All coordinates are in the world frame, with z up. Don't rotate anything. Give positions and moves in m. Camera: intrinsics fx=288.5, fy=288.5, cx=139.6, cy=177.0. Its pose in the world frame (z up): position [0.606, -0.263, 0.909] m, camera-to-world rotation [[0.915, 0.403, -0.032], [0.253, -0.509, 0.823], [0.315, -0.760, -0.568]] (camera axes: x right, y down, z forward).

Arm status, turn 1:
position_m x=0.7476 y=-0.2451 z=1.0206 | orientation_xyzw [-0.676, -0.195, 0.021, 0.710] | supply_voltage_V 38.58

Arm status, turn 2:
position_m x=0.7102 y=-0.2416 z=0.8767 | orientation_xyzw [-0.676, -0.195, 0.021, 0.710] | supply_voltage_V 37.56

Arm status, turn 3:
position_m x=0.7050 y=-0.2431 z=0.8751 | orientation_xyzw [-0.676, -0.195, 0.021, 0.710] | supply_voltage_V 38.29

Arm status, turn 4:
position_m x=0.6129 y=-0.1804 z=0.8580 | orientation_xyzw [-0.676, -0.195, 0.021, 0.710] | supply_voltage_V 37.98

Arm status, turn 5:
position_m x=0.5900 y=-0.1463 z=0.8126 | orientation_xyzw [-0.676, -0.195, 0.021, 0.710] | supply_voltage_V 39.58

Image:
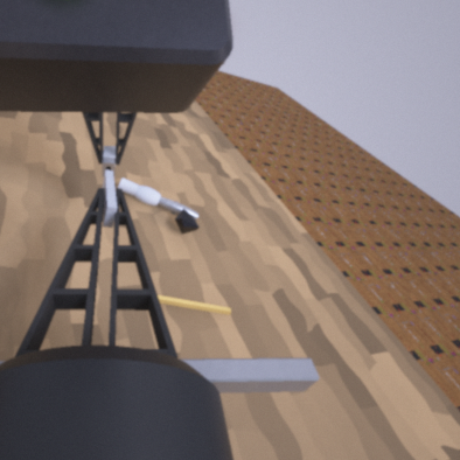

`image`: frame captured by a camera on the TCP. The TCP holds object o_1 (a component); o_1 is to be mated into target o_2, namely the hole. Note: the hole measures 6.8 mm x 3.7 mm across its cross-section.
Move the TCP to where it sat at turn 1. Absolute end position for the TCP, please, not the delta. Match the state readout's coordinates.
x=0.7476 y=-0.2451 z=1.0206
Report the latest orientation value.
[-0.676, -0.195, 0.021, 0.710]
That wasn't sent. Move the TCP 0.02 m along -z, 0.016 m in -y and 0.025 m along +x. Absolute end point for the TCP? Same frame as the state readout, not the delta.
x=0.6150 y=-0.1623 z=0.7926
